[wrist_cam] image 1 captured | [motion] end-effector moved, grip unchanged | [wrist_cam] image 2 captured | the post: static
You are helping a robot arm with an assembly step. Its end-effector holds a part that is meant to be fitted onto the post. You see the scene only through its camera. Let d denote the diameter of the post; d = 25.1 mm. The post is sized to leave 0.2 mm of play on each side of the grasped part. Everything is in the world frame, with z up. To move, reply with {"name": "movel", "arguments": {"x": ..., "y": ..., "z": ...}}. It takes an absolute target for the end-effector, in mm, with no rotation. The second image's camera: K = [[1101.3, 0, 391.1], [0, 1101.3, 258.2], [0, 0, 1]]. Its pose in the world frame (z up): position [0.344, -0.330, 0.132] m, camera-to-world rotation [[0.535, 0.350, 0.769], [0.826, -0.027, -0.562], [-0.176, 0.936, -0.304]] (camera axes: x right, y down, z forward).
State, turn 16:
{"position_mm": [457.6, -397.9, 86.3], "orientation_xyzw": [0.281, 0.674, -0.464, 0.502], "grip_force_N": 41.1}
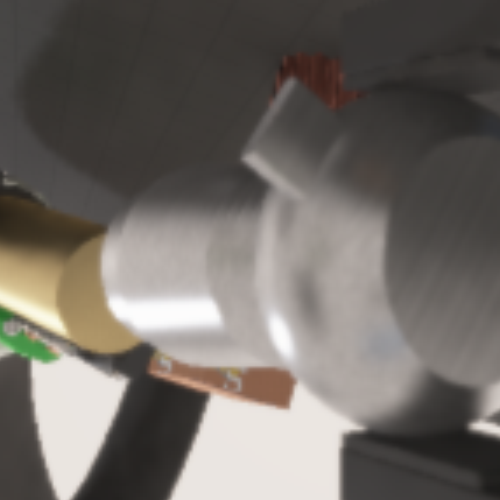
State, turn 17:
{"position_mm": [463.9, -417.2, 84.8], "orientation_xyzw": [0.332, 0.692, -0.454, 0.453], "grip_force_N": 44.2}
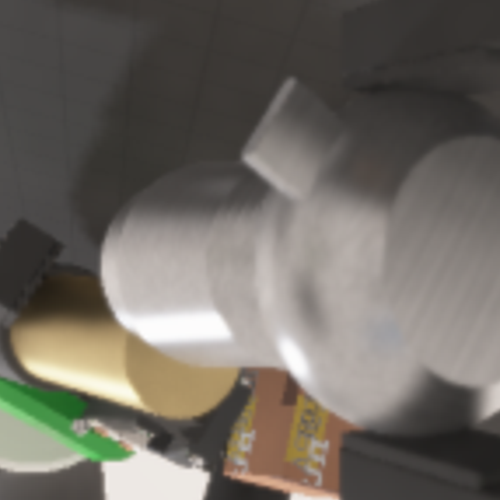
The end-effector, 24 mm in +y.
{"name": "movel", "arguments": {"x": 463.9, "y": -393.2, "z": 84.8}}
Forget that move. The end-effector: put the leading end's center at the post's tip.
{"name": "movel", "arguments": {"x": 471.5, "y": -418.4, "z": 99.9}}
